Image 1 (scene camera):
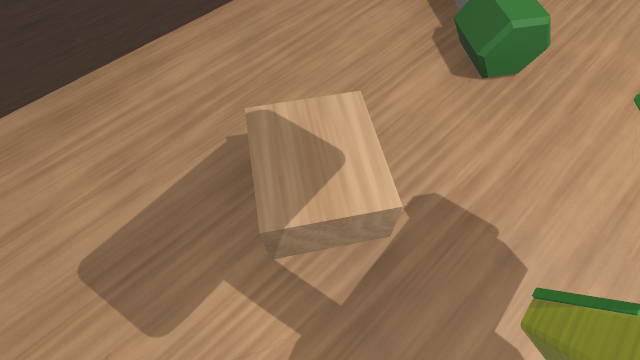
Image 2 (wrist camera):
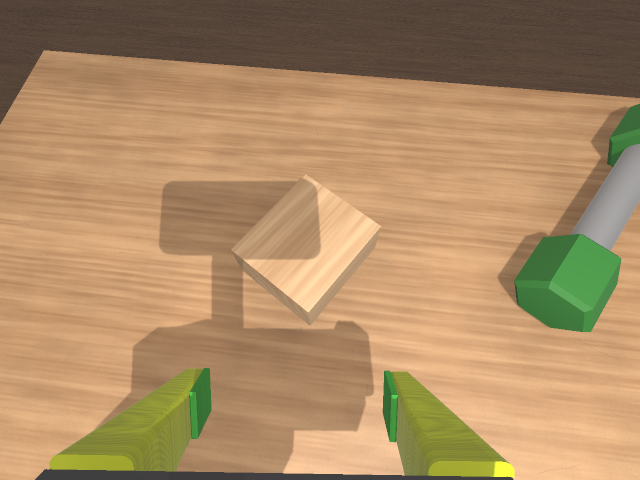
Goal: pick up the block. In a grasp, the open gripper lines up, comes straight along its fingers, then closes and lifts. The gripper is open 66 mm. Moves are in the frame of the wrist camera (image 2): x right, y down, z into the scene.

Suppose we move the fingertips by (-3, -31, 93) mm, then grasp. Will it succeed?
No

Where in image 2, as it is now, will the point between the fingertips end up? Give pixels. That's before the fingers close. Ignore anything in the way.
(300, 282)

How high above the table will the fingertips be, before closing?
22 mm

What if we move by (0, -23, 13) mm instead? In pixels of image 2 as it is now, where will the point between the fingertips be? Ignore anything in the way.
(297, 322)

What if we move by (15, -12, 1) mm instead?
(335, 358)
